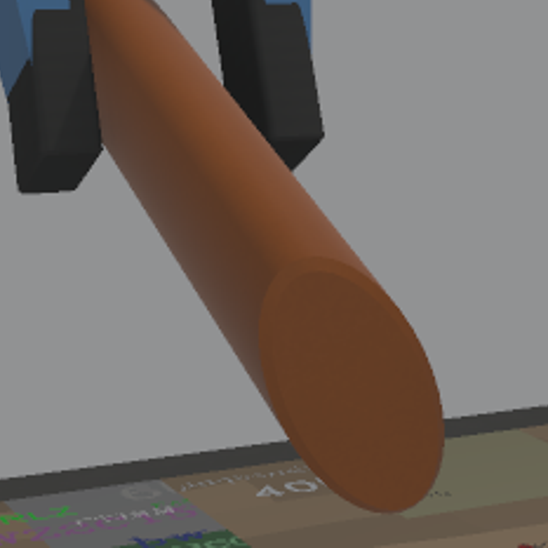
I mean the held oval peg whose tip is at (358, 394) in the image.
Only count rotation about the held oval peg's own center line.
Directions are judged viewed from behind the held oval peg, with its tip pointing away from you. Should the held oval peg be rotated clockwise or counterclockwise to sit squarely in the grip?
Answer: counterclockwise

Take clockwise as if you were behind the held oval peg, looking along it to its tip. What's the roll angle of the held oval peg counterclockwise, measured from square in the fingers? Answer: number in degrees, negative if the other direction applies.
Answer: -29

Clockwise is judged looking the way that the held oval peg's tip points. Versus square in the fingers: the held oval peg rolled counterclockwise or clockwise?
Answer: clockwise

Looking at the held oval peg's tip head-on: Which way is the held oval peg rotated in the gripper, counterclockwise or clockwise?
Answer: counterclockwise
